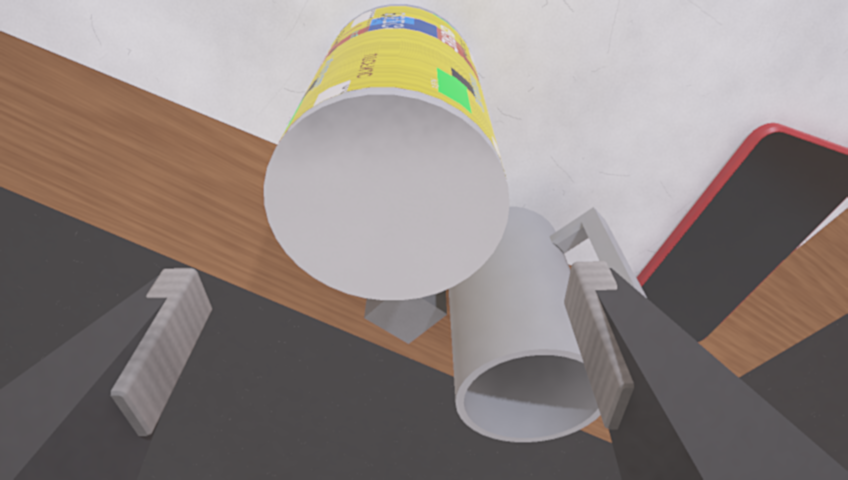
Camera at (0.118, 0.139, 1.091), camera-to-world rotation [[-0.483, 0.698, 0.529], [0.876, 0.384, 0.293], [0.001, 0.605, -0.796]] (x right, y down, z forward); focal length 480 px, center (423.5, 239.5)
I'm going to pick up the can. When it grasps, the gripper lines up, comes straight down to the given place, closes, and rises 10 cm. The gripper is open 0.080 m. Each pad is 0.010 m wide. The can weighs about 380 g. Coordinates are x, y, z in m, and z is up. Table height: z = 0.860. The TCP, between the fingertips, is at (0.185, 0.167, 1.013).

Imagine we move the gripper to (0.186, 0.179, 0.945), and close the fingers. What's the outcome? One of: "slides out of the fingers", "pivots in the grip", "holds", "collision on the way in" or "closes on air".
collision on the way in
